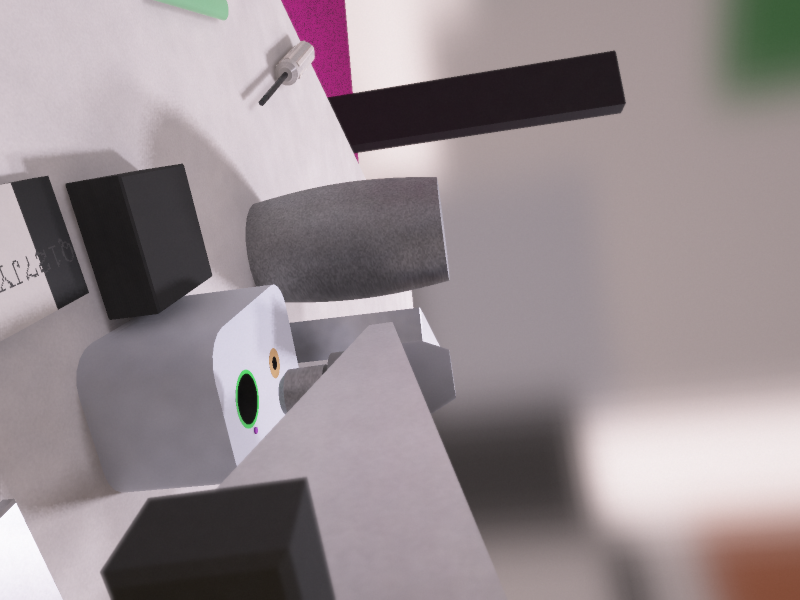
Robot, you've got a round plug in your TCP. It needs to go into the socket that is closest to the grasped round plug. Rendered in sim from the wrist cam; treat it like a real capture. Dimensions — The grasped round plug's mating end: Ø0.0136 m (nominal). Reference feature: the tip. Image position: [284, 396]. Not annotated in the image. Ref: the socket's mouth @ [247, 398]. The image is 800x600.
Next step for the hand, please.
Move the round plug 7.8 mm away from the viewer. Then guide it straight in.
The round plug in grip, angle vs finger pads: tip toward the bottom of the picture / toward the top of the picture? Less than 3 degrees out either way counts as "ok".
ok
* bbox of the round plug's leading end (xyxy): [278, 378, 290, 414]
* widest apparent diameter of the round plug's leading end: 37 px
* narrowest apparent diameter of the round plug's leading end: 11 px
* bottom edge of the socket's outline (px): [249, 424]
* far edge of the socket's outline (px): [257, 397]
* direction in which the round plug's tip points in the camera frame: [-0.99, 0.15, 0.09]
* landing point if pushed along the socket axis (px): [236, 401]
